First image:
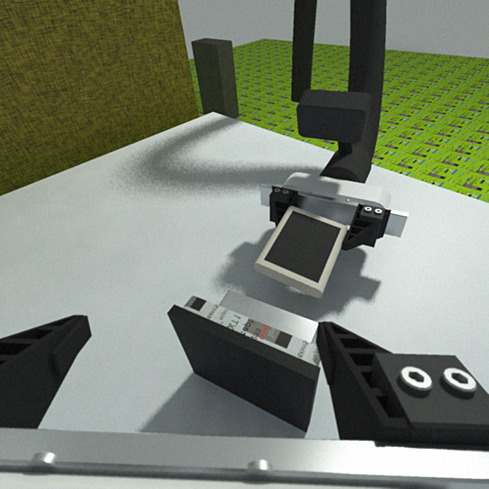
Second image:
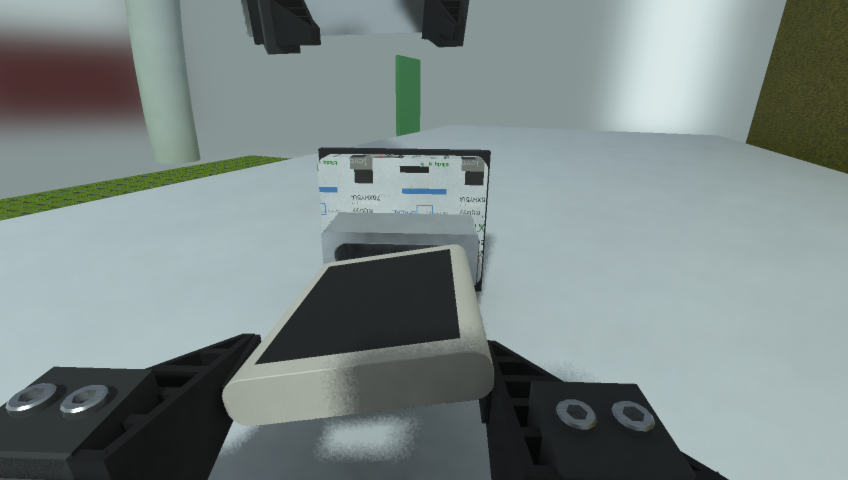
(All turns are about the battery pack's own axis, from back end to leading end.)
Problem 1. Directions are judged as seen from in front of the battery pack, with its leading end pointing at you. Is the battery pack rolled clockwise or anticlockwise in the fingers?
Clockwise

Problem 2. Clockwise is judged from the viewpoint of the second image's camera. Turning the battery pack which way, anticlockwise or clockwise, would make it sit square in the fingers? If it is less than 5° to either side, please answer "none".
Clockwise

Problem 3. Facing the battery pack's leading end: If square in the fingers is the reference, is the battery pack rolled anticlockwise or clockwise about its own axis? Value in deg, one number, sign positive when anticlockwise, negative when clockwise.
-10.0
